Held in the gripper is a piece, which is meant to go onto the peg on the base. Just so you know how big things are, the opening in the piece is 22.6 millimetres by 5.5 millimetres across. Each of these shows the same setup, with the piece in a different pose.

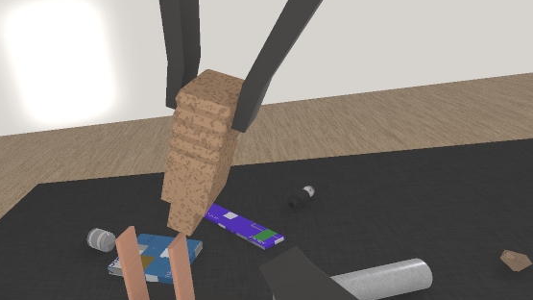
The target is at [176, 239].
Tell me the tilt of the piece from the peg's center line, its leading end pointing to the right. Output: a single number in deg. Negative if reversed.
-14.9

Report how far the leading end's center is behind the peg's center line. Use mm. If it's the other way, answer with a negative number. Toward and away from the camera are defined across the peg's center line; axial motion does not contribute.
8

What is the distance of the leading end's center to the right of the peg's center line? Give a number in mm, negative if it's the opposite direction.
10

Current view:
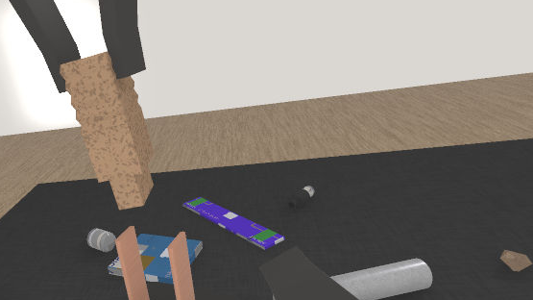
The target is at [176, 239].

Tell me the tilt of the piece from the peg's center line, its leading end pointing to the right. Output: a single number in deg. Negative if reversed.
5.9

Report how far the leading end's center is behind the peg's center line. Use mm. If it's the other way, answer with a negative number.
15

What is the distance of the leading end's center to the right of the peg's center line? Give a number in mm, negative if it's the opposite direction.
-19

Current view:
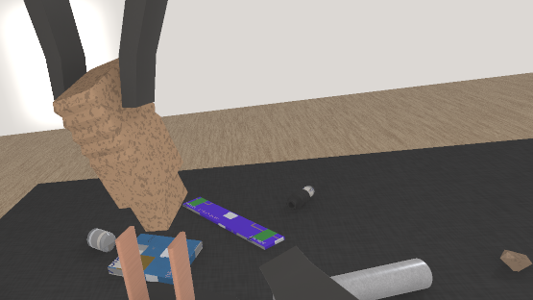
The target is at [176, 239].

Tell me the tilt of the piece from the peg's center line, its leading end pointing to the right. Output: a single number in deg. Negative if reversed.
17.6

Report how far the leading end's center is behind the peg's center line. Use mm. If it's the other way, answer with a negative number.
-5

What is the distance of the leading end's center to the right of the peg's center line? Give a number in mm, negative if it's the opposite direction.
-3

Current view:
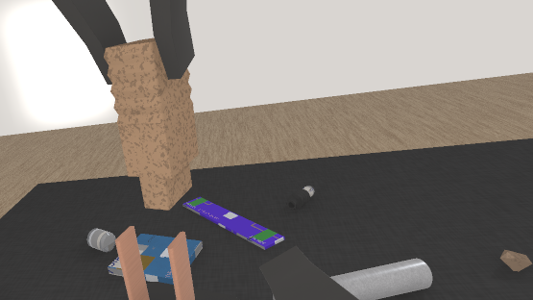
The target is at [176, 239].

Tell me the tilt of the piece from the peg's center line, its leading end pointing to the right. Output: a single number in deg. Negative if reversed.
-0.4

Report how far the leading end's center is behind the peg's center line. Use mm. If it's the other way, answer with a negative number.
0

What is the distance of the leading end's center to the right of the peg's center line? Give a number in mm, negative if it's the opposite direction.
0

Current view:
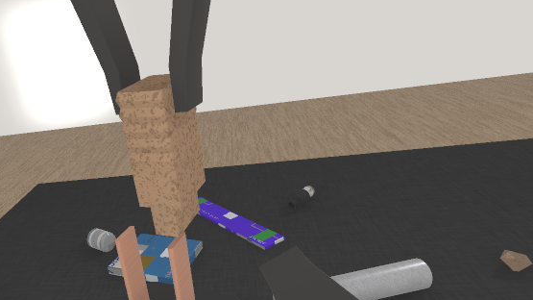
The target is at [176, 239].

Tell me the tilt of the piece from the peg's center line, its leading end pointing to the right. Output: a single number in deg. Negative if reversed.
1.0

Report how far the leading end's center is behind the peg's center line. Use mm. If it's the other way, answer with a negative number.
5

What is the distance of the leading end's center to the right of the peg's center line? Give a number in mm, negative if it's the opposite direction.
3

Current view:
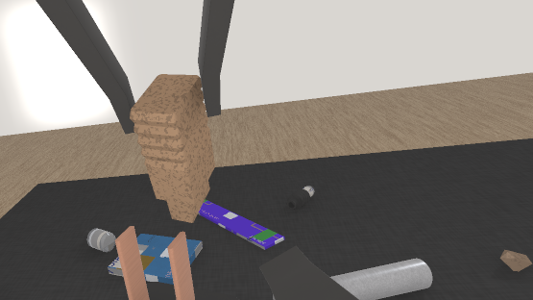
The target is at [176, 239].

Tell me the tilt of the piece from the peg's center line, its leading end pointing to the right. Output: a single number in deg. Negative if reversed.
4.4

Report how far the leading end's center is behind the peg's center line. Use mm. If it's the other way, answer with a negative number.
31

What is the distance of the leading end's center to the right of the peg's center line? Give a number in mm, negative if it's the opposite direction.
13

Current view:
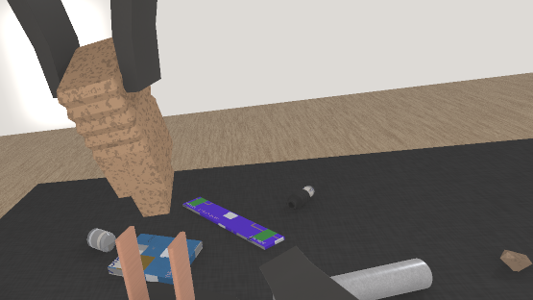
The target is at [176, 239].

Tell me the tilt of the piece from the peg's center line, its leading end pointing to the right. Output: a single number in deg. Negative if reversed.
12.2

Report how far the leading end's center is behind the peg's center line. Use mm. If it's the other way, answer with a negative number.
-2

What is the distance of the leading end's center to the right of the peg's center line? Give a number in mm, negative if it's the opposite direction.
-6

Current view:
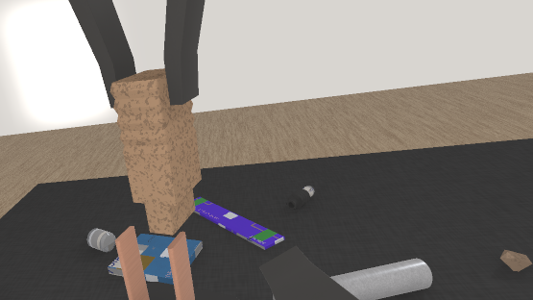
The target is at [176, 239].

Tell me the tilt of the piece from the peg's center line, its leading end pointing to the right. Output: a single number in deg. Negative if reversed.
0.0

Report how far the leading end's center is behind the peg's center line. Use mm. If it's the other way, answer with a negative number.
0

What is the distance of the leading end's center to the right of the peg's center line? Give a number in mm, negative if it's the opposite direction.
0
